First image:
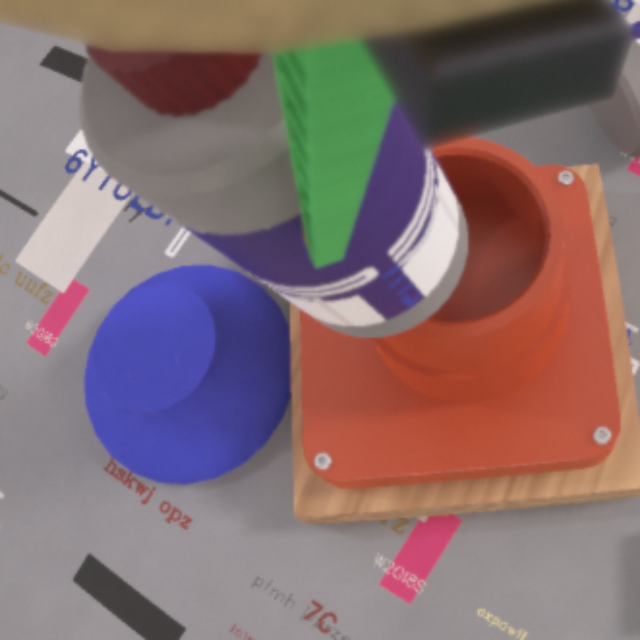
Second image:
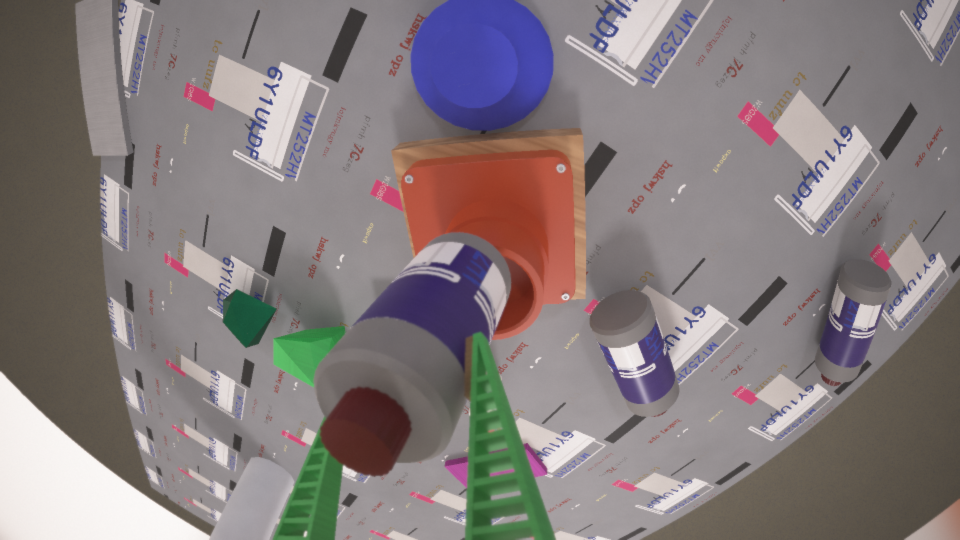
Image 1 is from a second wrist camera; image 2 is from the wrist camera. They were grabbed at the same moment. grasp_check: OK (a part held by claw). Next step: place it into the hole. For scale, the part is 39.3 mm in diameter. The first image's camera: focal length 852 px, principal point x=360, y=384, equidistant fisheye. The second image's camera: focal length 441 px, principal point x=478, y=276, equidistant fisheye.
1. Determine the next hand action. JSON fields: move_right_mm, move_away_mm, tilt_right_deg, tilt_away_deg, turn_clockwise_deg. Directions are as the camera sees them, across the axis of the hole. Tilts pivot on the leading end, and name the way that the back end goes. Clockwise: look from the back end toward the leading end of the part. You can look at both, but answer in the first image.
{"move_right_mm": 16.1, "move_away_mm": 2.8, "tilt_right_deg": 7, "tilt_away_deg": 4, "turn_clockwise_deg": 0}
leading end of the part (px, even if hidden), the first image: x=378, y=249
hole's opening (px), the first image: x=451, y=232
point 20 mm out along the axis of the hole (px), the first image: x=440, y=188
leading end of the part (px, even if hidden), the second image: x=463, y=276
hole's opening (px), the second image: x=485, y=295
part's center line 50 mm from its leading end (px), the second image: x=419, y=346
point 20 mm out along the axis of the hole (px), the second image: x=479, y=323
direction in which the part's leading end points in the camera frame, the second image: [0.24, -0.43, 0.87]
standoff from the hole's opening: 8.3 mm
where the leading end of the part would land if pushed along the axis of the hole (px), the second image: x=467, y=266
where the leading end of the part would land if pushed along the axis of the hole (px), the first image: x=385, y=265
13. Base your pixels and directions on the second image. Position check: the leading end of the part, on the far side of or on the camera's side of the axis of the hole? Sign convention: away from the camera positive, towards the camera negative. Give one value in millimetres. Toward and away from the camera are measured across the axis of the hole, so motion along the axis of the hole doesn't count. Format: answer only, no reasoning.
-12.3
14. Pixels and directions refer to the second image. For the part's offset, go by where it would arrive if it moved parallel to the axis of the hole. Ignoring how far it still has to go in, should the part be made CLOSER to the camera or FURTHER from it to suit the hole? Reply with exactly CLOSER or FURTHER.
FURTHER
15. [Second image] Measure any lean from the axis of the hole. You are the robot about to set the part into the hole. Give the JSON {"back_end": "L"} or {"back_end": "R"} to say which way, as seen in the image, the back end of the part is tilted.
{"back_end": "L"}
